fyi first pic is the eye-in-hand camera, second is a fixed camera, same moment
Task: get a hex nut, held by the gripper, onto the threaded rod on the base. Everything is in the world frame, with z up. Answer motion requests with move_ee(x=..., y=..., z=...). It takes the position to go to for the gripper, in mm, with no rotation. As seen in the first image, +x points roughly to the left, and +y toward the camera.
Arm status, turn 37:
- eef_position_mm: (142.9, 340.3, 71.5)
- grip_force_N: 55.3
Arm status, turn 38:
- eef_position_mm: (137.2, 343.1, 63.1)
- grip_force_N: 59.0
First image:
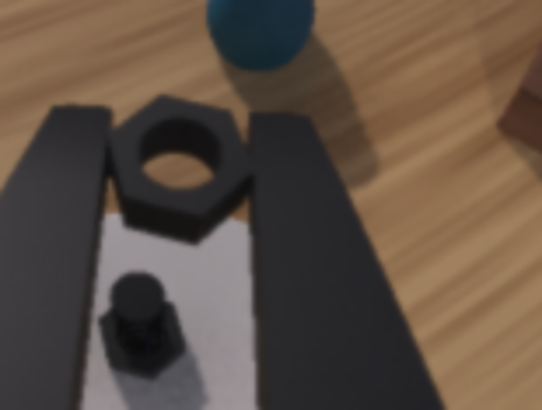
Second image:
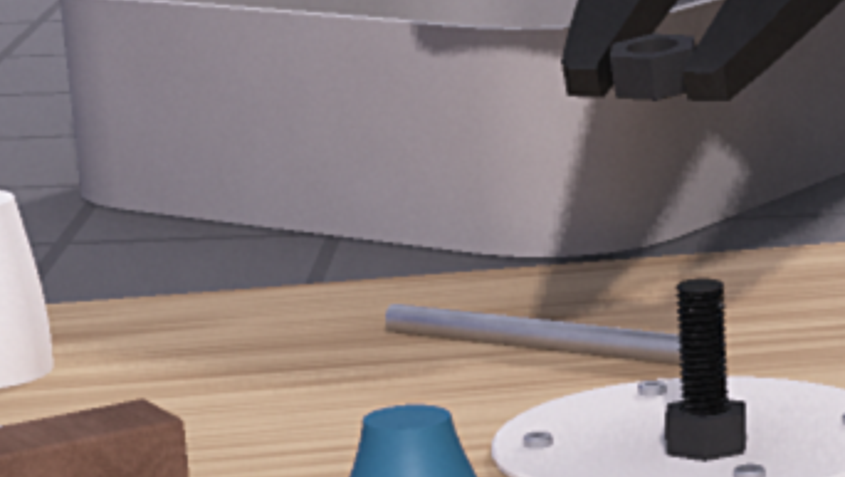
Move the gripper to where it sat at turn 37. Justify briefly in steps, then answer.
Now at (137.2, 343.1, 63.1)
Move by (5.7, -2.8, 8.4)
x: 137.2 + 5.7 = 142.9
y: 343.1 - 2.8 = 340.3
z: 63.1 + 8.4 = 71.5
Final answer: move_ee(x=142.9, y=340.3, z=71.5)
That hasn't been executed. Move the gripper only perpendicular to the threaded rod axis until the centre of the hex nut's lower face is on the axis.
move_ee(x=142.1, y=345.4, z=63.1)
